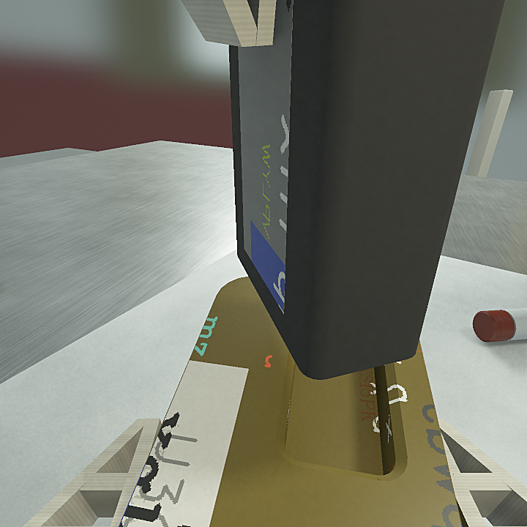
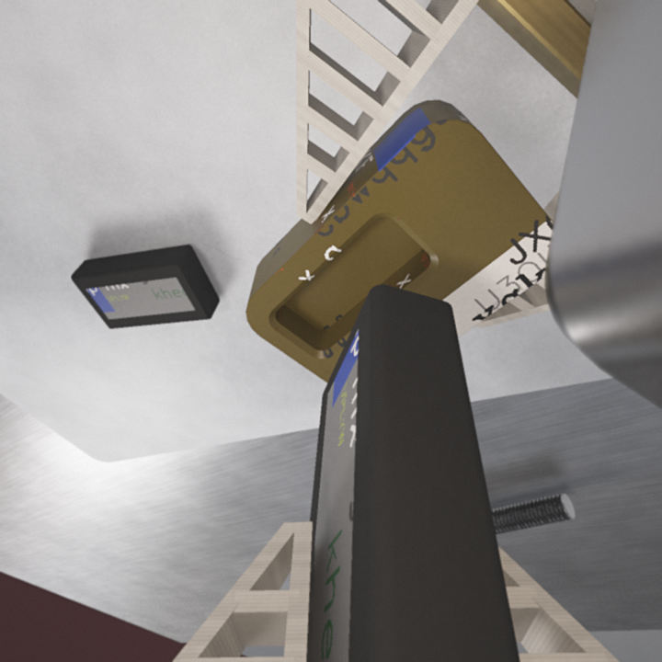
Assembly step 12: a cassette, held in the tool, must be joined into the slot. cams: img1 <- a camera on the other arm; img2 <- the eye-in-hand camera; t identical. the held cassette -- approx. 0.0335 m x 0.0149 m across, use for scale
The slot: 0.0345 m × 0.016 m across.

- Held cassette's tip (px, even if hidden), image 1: [308, 297]
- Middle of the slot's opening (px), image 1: [340, 364]
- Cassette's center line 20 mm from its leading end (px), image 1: [317, 164]
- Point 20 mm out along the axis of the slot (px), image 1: [357, 273]
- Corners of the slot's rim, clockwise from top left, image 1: [303, 295], [379, 304], [400, 474], [282, 453]
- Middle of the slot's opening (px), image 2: [350, 293]
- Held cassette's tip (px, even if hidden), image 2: [380, 353]
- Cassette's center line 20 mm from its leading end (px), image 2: [382, 443]
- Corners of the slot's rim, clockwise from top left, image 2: [269, 320], [384, 213], [437, 264], [322, 358]
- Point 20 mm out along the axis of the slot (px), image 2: [353, 354]
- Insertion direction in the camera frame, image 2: [0.00, -0.61, 0.80]
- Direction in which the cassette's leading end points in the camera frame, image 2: [0.06, -0.69, 0.72]
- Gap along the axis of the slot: 15 mm
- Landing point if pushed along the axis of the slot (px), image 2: [374, 309]
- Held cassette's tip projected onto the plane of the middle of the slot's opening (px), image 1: [302, 363]
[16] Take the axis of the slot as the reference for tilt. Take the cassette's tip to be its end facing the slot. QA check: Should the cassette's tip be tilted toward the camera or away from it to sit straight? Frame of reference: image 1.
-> The tip should be tilted 7.1° away from the camera.
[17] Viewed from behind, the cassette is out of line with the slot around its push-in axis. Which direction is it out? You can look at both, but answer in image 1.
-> Counterclockwise
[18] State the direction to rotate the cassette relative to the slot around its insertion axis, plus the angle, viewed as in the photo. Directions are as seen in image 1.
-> clockwise, 27.1°
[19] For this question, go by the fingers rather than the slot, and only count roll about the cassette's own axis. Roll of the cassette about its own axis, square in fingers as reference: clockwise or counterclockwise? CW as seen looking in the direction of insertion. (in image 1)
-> Clockwise
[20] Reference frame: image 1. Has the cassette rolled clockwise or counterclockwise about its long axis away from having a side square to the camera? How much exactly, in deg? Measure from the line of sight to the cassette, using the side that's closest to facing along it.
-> Counterclockwise, 25.5°
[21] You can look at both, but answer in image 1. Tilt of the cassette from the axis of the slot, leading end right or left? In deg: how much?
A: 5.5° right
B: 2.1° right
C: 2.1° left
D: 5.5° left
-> B
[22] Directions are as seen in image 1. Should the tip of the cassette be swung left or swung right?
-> It should be swung left.
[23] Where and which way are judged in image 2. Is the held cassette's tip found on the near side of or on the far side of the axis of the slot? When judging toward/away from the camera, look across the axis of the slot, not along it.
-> Far side
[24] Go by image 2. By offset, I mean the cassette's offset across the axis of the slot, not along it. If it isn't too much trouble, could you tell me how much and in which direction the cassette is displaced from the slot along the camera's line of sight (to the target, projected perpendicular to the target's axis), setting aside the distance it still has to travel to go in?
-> 5 mm away from the camera
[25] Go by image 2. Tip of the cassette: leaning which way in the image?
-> Right
